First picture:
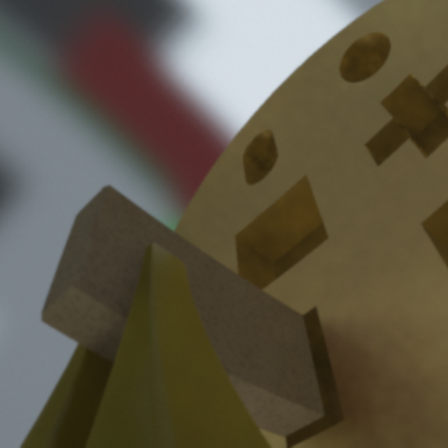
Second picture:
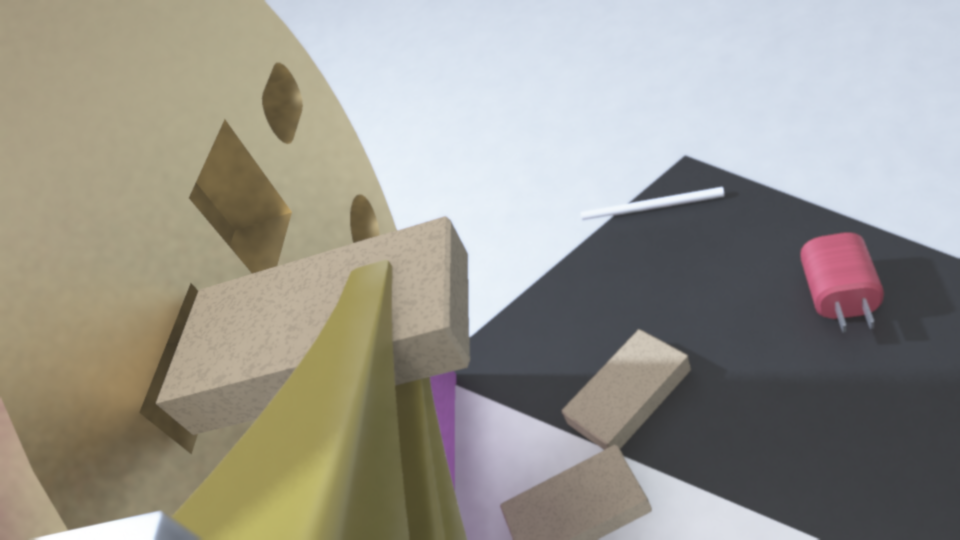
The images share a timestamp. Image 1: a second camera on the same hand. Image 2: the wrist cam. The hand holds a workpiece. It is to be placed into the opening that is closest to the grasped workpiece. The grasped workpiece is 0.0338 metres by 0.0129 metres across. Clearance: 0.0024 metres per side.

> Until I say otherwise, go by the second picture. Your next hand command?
It's lined up and straight, so guide it straight in.
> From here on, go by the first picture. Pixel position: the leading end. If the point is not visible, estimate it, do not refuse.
[296, 374]
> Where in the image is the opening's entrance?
[303, 374]
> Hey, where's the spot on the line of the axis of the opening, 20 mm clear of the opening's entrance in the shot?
[249, 346]
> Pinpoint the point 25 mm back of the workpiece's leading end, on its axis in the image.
[226, 338]
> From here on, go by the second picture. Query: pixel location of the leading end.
[193, 359]
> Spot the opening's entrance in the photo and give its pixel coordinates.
[191, 364]
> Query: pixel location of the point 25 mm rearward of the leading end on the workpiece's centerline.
[285, 334]
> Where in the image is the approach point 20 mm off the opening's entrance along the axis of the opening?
[264, 344]
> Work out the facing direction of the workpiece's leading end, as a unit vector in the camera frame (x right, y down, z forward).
[-0.94, 0.26, 0.22]
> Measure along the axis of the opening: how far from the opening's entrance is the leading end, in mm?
1 mm
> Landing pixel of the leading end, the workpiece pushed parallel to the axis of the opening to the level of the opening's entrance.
[188, 361]
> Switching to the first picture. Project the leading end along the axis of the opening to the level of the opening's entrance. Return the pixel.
[299, 376]
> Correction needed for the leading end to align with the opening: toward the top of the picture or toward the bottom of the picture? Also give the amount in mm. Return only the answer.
1 mm up
